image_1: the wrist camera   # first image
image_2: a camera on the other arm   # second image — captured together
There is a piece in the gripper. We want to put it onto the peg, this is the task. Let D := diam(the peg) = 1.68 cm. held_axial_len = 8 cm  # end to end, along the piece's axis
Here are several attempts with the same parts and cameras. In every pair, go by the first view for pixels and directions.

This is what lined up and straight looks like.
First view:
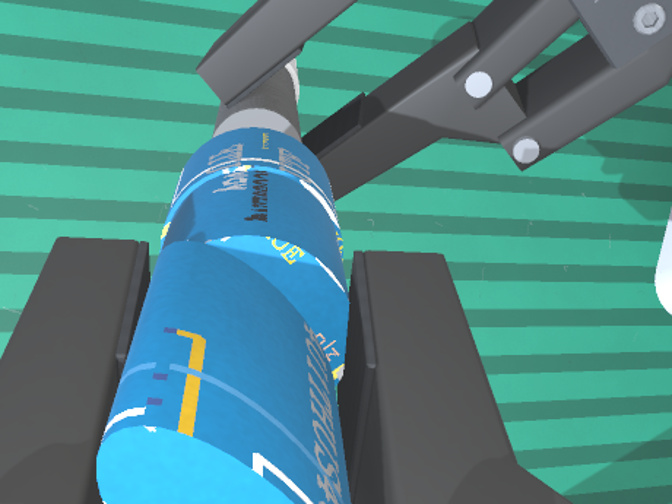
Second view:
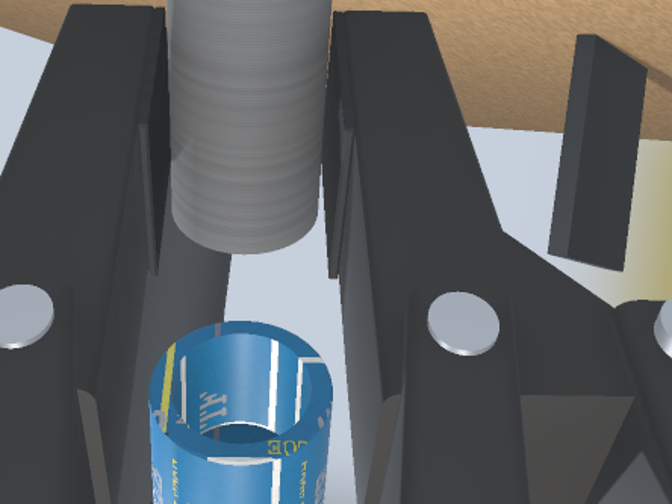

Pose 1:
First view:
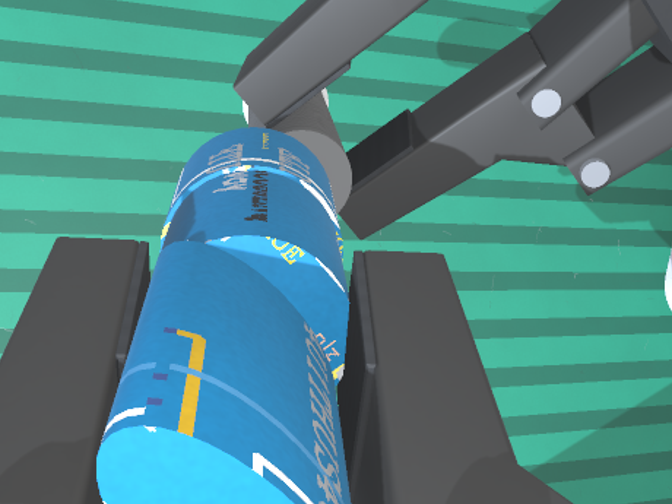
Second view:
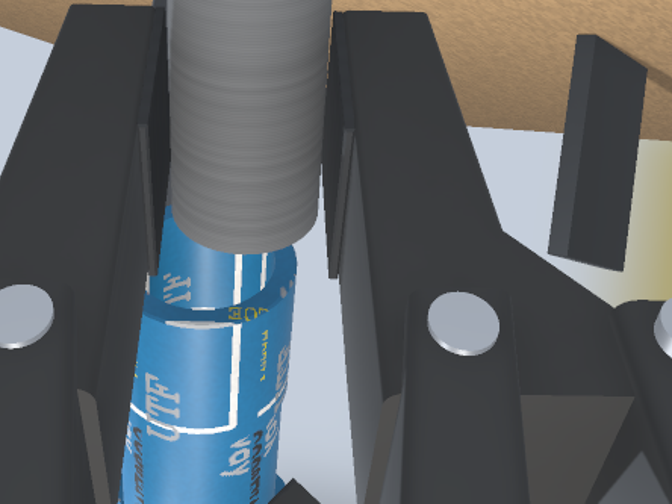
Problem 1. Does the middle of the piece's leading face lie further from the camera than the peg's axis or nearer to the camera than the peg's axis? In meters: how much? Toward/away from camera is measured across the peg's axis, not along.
Nearer, 0.0011 m
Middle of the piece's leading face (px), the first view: (254, 204)
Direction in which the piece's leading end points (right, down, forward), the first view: [-0.02, -0.40, 0.92]

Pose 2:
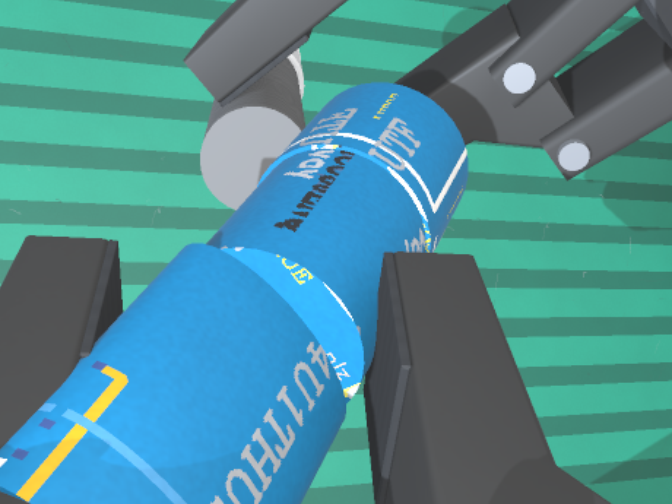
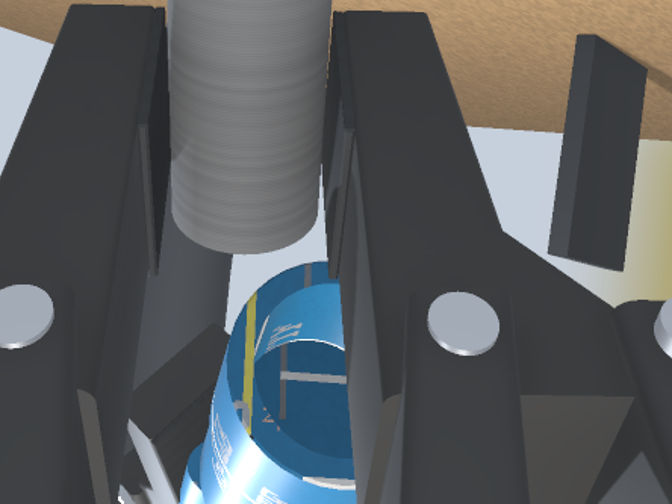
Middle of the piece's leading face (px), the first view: (387, 160)
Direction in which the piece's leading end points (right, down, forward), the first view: [0.38, -0.54, 0.76]
